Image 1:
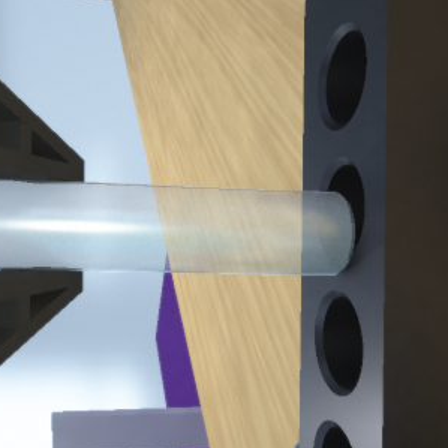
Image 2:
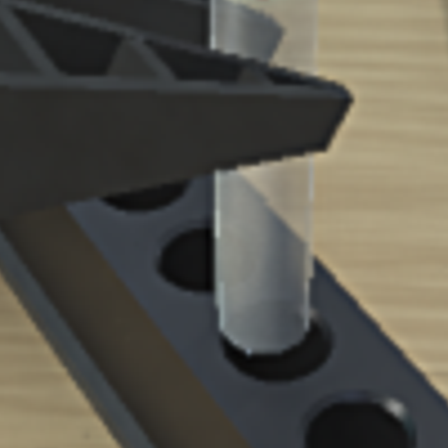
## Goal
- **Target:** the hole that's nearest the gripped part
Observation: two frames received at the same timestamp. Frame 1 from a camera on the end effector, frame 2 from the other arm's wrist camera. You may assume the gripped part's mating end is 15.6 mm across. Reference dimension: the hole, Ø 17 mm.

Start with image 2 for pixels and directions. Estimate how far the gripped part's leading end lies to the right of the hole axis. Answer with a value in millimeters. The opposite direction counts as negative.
-2.3

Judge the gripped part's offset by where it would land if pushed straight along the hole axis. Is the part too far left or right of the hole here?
left

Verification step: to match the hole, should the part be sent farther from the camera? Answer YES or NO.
NO

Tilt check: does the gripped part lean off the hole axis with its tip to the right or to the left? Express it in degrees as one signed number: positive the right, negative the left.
0

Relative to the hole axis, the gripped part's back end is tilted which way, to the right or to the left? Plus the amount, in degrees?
0 deg
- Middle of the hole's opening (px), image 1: (338, 210)
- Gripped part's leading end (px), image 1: (336, 234)
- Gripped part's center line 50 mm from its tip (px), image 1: (65, 226)
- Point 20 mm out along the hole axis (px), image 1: (234, 207)
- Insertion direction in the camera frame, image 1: [0.99, 0.01, 0.14]
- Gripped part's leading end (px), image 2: (264, 322)
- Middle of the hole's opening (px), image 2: (277, 340)
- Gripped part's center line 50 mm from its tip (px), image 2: (263, 99)
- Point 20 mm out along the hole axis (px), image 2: (276, 257)
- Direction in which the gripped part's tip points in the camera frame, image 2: [-0.03, 0.70, 0.71]
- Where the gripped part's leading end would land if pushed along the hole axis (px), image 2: (264, 323)
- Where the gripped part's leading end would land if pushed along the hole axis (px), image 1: (337, 234)

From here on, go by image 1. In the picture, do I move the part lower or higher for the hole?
Move it higher in the picture.

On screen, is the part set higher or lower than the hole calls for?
lower
